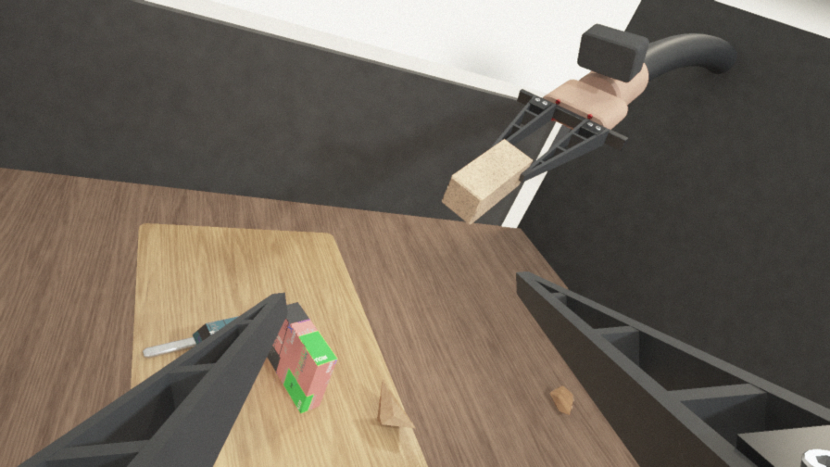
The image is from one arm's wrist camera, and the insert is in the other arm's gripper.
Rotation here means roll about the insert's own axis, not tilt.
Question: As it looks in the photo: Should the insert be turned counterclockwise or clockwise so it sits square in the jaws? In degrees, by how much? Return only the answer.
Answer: 10 degrees counterclockwise
